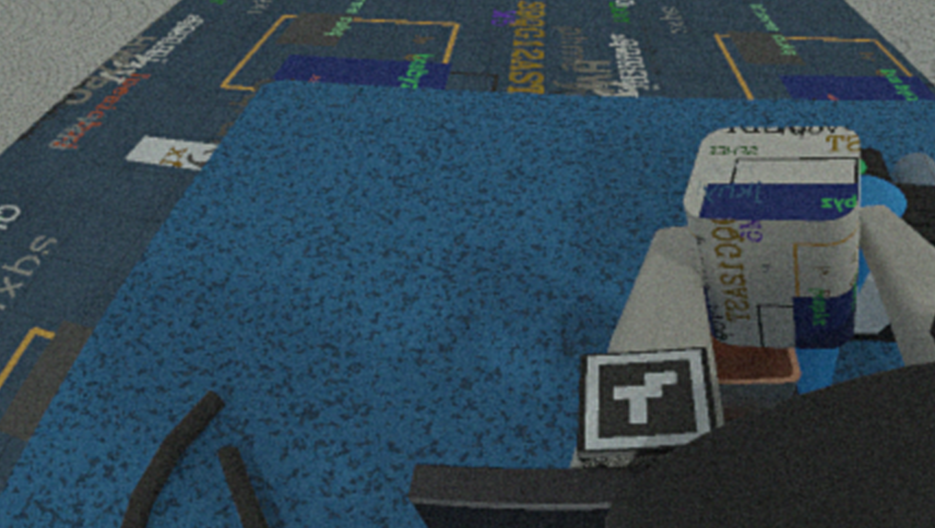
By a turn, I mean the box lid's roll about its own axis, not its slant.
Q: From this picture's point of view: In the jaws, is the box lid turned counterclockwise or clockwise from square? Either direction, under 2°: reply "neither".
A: clockwise
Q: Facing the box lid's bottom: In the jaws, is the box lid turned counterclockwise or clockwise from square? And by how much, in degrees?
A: 18° counterclockwise
